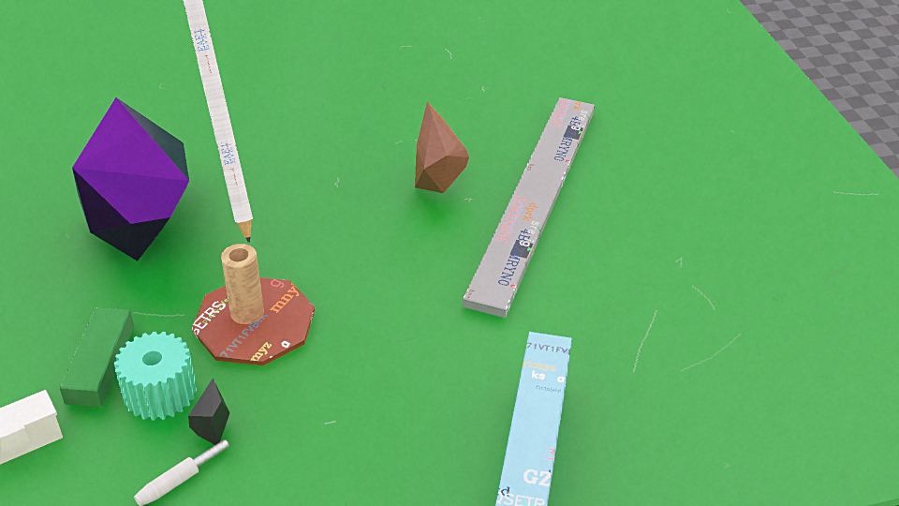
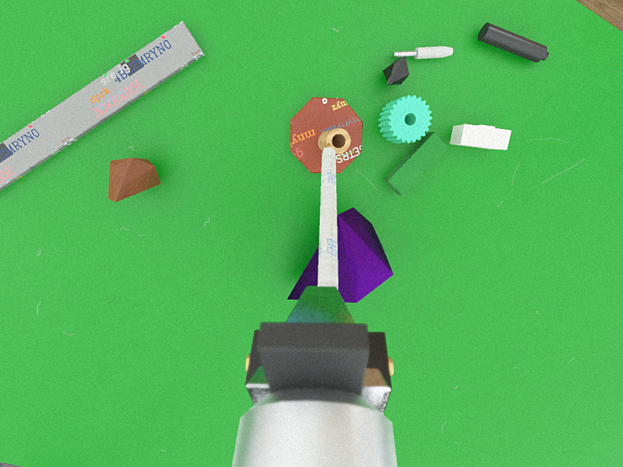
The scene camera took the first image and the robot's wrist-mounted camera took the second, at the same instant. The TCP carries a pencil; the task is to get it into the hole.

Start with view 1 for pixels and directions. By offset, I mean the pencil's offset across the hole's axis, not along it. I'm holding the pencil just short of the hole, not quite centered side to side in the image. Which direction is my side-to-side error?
Rightward.
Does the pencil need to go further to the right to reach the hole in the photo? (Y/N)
N
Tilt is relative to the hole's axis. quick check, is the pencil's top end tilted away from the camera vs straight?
yes
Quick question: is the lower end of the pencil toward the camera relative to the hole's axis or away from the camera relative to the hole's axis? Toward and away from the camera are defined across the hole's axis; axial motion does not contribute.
away
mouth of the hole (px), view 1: (238, 255)
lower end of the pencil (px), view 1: (249, 242)
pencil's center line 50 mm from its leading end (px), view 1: (225, 140)
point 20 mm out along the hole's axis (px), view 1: (234, 223)
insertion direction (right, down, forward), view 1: [-0.02, 0.74, 0.68]
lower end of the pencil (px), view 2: (328, 143)
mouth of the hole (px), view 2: (338, 141)
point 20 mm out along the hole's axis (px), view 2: (345, 140)
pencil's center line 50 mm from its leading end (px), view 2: (328, 189)
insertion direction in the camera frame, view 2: [-0.13, -0.24, 0.96]
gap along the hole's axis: 2.8 mm
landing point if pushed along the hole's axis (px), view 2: (328, 143)
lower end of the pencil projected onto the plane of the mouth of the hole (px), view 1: (249, 246)
